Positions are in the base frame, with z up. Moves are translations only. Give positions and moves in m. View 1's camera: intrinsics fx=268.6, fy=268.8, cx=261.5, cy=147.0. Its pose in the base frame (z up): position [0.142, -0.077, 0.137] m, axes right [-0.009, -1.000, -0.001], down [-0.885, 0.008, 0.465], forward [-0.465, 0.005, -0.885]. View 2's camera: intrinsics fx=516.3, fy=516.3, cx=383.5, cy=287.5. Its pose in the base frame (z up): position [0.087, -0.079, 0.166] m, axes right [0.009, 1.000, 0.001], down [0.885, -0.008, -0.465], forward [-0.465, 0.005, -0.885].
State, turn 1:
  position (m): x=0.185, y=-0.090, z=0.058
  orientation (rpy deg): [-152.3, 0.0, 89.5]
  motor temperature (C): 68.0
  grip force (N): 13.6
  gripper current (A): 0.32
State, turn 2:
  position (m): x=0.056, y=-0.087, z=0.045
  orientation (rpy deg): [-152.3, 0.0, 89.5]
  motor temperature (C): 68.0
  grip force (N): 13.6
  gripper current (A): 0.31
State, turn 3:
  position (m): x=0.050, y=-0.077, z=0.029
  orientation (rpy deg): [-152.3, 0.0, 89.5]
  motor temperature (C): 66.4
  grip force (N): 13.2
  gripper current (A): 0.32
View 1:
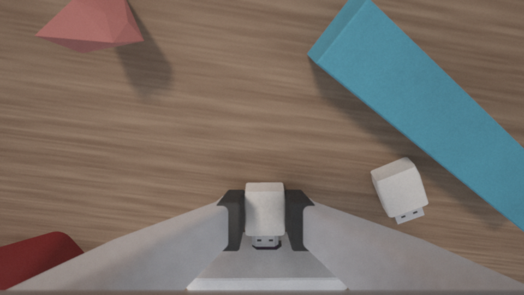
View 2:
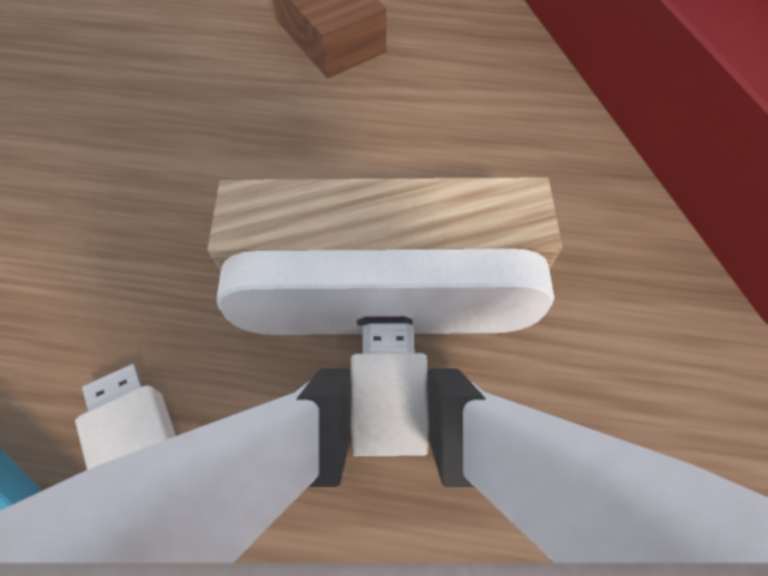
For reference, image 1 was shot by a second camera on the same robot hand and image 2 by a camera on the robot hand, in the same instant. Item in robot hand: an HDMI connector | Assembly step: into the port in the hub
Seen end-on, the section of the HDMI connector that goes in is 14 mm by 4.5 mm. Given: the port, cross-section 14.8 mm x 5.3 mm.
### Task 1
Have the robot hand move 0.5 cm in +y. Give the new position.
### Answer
x=0.050, y=-0.072, z=0.029
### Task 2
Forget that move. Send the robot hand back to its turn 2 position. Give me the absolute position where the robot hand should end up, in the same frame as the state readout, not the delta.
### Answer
x=0.056, y=-0.087, z=0.045
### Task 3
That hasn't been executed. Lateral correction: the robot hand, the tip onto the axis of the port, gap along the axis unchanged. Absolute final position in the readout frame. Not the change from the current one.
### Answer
x=0.050, y=-0.078, z=0.028
